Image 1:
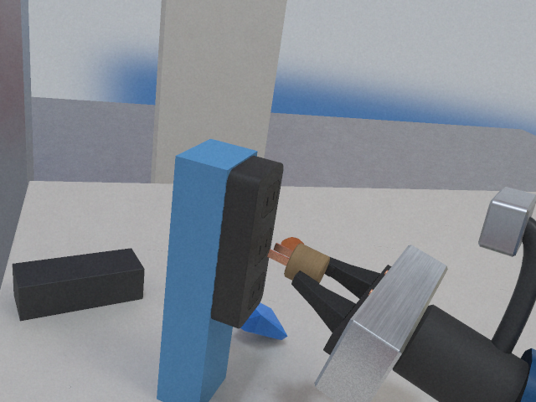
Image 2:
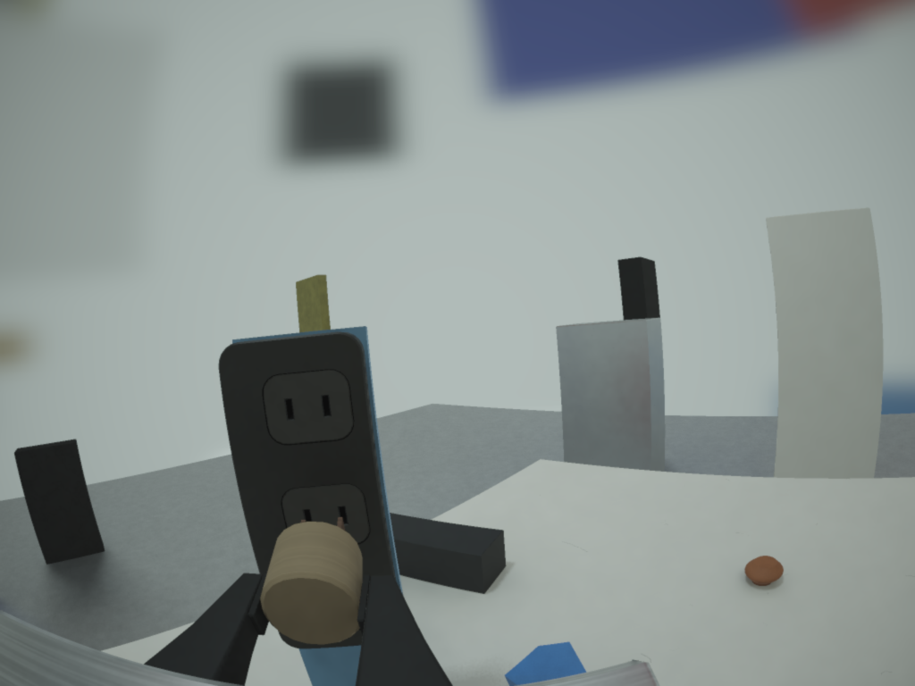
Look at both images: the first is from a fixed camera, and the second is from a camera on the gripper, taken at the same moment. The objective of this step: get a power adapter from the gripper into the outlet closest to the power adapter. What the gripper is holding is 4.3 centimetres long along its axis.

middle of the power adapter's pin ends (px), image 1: (271, 249)
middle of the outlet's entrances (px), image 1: (263, 246)
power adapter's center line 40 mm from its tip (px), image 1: (319, 272)
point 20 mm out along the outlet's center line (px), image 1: (287, 254)
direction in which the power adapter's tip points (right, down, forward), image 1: [-0.88, -0.41, 0.24]
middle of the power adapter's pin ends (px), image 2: (323, 525)
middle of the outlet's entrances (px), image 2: (325, 517)
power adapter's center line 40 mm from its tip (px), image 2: (312, 607)
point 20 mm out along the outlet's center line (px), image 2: (319, 543)
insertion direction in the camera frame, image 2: [-0.19, -0.02, 0.98]
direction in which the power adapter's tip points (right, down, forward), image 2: [-0.18, -0.18, 0.97]
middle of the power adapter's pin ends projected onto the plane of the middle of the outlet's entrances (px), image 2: (325, 517)
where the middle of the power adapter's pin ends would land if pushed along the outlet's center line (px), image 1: (263, 246)

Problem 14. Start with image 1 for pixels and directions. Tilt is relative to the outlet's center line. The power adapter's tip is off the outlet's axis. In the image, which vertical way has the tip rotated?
Up

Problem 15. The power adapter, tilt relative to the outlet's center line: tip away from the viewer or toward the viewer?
toward

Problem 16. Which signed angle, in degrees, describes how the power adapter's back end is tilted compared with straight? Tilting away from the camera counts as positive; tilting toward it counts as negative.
+3°
